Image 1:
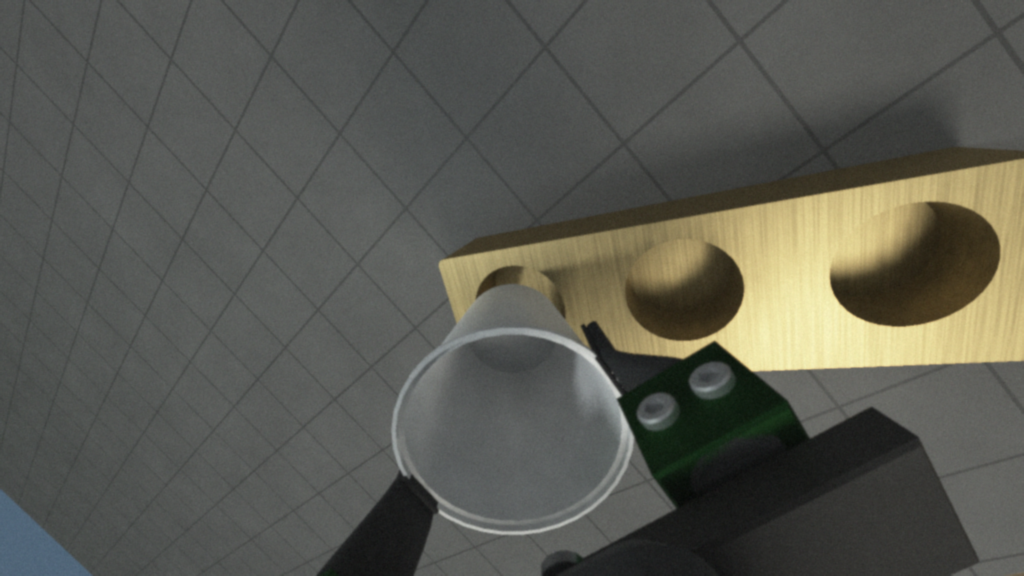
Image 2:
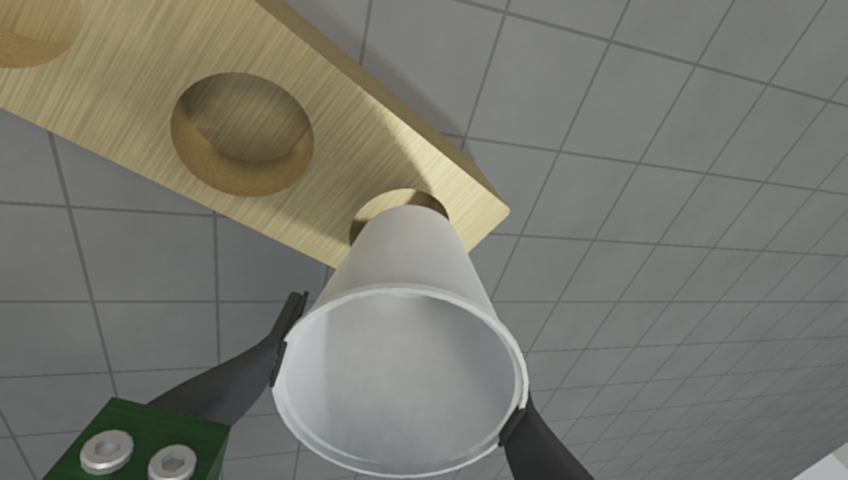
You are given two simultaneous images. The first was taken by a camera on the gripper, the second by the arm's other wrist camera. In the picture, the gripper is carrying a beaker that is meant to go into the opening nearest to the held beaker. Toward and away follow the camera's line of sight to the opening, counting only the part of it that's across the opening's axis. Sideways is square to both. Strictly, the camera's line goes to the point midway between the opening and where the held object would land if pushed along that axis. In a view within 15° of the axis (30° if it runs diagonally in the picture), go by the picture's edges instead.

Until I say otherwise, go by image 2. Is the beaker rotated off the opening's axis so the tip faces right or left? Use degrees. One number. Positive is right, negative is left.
11
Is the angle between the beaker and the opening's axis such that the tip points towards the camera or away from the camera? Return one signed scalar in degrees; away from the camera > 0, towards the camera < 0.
15
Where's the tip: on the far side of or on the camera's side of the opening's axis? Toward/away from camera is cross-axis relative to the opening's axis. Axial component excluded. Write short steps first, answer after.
Image 2: tip at (409, 254), opening at (400, 233)
Image 1: tip at (512, 330), opening at (518, 310)
Let g be the gap along the axis, d the offset away from image 2's camera, and s the offset to the right in image 2
s ≈ 0.6 mm
In image 2 it looks 8.4 mm out along the axis: 0.62 g + 0.78 d = 8.4
In image 1 it looks 2.7 mm across the axis (right is positive): -0.97 d + 0.23 s = 2.7
Solving: g = 16.9 mm, d = -2.6 mm
Answer: camera's side
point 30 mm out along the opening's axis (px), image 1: (496, 342)
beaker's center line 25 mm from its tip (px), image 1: (512, 357)
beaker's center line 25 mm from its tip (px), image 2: (407, 290)
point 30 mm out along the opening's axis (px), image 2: (418, 282)
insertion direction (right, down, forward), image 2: [-0.25, -0.60, 0.76]
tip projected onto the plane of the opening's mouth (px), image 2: (400, 228)
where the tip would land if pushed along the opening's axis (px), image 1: (523, 313)
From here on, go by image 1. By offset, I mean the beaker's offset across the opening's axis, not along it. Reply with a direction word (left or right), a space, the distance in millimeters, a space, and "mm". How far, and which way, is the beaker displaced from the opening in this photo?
right 2.7 mm
